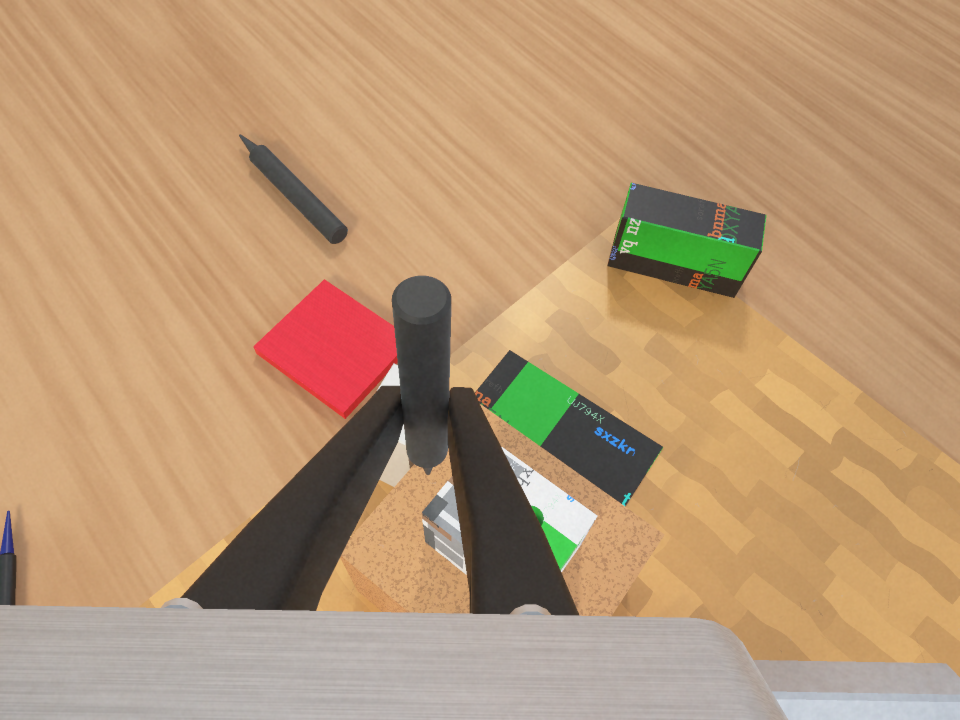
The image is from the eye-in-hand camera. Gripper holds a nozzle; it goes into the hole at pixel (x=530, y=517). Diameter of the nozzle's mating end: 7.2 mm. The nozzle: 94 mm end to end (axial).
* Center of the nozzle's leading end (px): (428, 473)
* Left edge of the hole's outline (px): (518, 516)
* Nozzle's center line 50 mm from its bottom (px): (425, 399)
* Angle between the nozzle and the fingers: 44.0°
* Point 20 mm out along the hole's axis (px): (537, 496)
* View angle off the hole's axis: 18.0°
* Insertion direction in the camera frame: [-0.03, 0.49, 0.87]
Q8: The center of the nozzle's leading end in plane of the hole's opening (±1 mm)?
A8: Yes
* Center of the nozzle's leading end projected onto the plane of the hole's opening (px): (428, 473)
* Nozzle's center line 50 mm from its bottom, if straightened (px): (422, 402)
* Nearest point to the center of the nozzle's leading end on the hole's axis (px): (531, 517)
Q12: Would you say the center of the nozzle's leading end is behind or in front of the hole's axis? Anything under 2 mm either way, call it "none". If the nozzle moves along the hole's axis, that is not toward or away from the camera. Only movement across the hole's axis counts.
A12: Behind
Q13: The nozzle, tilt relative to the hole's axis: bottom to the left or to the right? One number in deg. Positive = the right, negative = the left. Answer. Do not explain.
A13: -0.7
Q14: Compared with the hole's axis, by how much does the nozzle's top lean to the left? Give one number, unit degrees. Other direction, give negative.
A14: -0.7
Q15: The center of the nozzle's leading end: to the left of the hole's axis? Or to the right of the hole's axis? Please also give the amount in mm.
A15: Left, 33 mm
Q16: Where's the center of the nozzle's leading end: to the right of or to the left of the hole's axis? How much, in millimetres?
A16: Left, 33 mm
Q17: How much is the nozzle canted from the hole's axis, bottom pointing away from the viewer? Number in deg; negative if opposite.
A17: -1.2
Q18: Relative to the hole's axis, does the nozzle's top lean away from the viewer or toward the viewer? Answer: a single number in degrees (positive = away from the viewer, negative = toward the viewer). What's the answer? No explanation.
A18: 1.2
